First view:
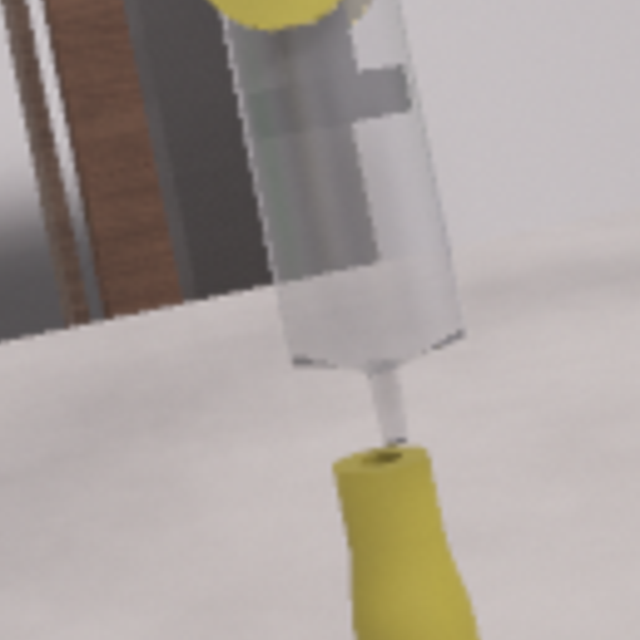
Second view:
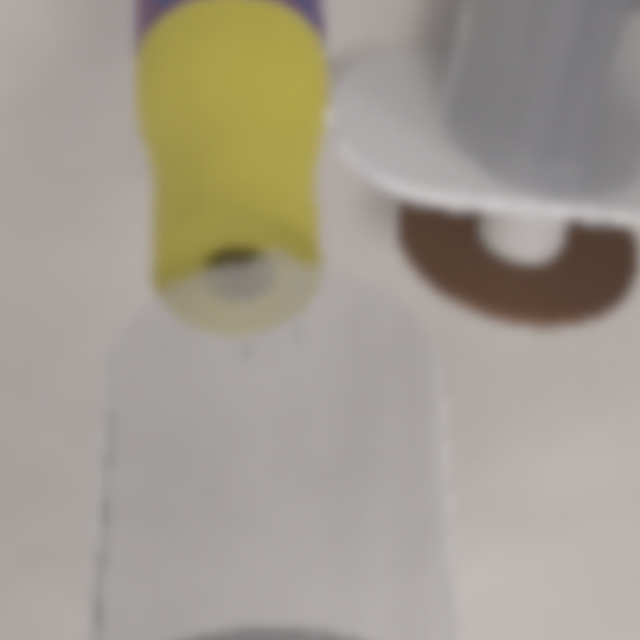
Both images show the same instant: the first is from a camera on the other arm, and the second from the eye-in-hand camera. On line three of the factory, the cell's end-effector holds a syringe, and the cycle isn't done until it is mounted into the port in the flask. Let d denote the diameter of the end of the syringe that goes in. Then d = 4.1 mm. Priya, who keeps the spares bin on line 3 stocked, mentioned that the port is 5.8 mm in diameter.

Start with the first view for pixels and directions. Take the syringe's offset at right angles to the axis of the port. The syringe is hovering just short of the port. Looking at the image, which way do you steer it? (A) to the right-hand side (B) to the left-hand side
B

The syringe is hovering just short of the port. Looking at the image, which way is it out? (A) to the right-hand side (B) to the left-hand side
A

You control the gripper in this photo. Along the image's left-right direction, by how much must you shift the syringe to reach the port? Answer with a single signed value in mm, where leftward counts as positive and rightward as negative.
+3 mm

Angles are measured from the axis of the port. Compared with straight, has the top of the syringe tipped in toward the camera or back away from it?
It has tipped 1.7 degrees back away from the camera.

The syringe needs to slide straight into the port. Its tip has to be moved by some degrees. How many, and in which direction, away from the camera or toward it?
1.7 degrees, away from the camera.

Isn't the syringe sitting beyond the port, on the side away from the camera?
No

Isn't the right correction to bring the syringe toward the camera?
No
